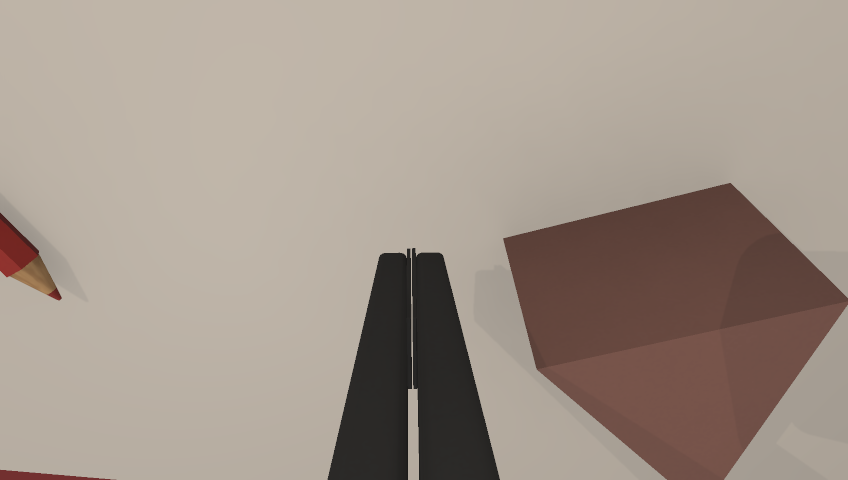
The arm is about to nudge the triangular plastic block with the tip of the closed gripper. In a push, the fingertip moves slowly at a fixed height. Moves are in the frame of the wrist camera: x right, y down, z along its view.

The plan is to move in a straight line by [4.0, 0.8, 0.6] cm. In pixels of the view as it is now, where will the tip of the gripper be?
[620, 323]

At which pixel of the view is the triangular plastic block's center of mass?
[652, 324]

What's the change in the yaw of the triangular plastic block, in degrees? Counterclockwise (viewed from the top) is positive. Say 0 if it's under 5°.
0
